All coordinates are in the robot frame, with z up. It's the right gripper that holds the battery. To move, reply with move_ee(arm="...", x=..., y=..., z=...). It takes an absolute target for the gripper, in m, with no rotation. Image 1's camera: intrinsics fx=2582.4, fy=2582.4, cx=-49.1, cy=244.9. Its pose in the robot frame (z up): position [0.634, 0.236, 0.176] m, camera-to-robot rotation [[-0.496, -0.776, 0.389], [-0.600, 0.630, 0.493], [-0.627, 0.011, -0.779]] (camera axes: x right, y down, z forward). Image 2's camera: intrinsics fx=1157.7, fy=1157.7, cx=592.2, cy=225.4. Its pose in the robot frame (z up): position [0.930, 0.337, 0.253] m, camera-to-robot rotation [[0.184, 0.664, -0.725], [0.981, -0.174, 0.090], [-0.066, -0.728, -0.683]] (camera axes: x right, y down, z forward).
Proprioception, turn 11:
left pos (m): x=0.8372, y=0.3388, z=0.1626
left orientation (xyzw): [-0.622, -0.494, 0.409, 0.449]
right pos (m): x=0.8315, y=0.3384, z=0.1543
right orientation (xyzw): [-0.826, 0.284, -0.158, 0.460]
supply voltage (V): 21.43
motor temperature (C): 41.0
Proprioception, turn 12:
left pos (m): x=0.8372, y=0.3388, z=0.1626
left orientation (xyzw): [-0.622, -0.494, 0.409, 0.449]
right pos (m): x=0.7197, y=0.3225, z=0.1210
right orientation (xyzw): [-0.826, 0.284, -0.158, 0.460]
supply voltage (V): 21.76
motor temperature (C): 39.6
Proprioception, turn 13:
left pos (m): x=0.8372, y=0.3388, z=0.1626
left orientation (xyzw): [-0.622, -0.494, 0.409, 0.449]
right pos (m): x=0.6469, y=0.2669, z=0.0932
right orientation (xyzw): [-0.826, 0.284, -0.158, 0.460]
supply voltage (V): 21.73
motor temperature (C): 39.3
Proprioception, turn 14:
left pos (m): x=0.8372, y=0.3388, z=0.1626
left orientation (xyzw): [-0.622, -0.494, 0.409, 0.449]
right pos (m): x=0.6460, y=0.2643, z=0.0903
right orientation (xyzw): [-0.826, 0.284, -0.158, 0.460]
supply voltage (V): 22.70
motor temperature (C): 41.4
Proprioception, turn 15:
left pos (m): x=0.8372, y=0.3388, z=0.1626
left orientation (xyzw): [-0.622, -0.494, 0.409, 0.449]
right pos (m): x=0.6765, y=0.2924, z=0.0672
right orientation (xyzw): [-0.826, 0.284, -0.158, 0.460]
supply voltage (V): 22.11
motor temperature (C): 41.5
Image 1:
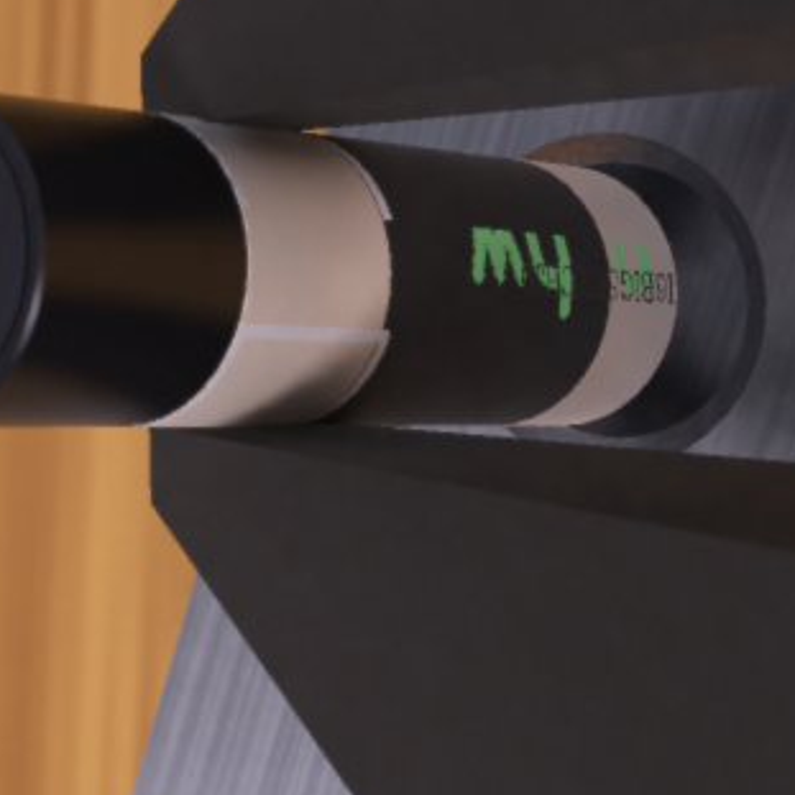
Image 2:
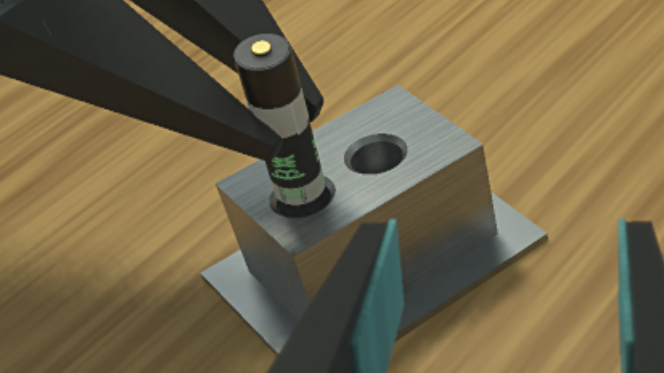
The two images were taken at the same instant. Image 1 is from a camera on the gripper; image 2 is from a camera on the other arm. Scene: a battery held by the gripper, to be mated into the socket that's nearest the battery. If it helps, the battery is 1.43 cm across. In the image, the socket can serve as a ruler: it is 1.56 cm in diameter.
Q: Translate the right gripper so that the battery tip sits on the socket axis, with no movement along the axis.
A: move_ee(arm="right", x=0.6759, y=0.2922, z=0.0672)
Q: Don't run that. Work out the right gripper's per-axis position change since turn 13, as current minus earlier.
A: x=0.0296, y=0.0255, z=-0.0260
